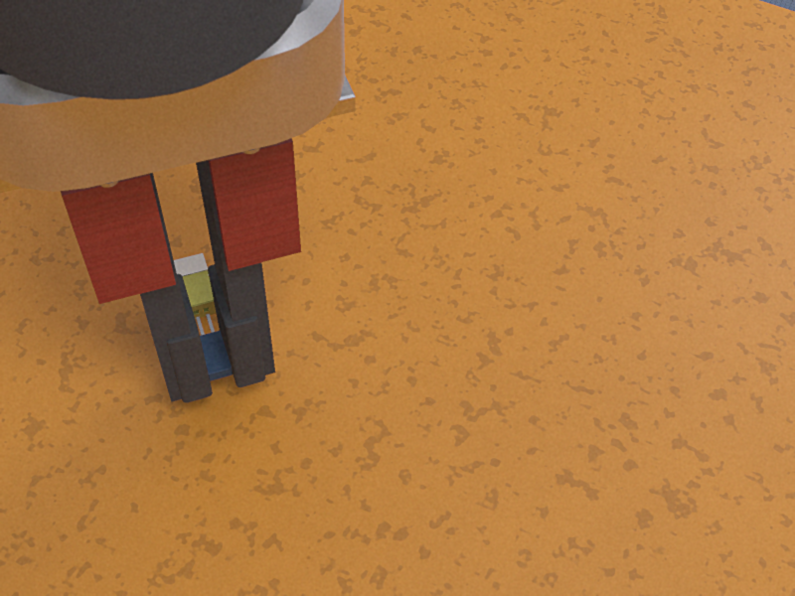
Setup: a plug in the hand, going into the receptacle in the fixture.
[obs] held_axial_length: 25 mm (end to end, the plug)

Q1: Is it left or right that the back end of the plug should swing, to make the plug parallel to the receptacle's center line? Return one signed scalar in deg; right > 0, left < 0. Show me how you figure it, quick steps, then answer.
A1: Tip at (202, 316)
20 mm back along its center line: (216, 362)
If it were straight, that would be at (216, 362)
The difference has a component of 0.0 px right
At about 3.06 px/mm, that's 0.0 / 3.06 = 0.0 mm
Its back end leans asin(0.0 / 20) = 0° that way
Final answer: 0
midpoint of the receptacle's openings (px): (201, 311)
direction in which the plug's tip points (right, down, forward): [-0.34, -0.76, 0.56]
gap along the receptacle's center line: 2.3 mm
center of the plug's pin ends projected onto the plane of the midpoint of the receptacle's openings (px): (201, 311)
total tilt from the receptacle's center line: 0°
